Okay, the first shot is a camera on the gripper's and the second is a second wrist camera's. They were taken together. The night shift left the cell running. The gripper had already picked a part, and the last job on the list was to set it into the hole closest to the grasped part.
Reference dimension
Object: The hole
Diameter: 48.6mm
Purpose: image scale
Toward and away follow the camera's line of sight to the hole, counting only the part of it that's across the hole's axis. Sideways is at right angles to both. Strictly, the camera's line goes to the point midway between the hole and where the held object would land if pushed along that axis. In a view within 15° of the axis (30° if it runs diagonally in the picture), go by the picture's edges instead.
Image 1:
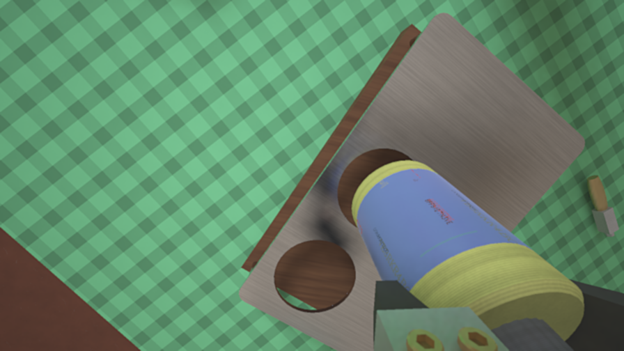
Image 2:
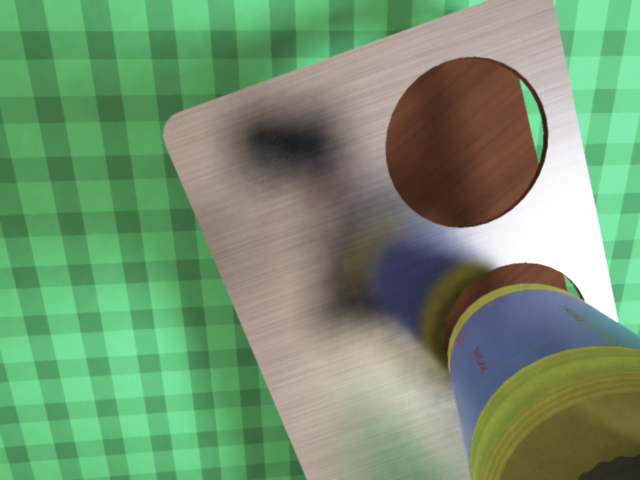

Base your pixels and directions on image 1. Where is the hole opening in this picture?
[380, 192]
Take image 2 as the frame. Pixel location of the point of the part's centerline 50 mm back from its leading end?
[591, 451]
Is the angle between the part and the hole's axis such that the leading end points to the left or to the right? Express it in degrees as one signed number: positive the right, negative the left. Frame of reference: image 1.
-4.6
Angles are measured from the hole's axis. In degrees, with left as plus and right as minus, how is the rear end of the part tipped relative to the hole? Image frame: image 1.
-4.6°
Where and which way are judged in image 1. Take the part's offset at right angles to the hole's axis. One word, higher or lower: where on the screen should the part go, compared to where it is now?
higher
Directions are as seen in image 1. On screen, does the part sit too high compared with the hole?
No
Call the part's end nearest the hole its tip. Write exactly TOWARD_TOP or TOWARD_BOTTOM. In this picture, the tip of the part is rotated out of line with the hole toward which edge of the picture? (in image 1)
TOWARD_TOP
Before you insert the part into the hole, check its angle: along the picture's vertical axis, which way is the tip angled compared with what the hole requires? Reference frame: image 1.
Up
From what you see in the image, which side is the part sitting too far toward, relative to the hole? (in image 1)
The right
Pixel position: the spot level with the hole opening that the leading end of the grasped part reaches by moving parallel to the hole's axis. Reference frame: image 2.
[508, 341]
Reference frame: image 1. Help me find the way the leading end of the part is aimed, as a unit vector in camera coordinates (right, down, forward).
[-0.14, -0.47, 0.87]
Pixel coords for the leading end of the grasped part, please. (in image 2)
[526, 357]
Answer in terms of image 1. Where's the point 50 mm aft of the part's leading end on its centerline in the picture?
[458, 282]
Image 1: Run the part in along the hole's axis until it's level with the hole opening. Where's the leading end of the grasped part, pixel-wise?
[386, 193]
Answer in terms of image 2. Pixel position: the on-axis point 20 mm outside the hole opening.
[552, 363]
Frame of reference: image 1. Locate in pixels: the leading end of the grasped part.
[394, 199]
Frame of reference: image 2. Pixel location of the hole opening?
[517, 334]
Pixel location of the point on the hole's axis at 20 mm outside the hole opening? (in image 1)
[394, 203]
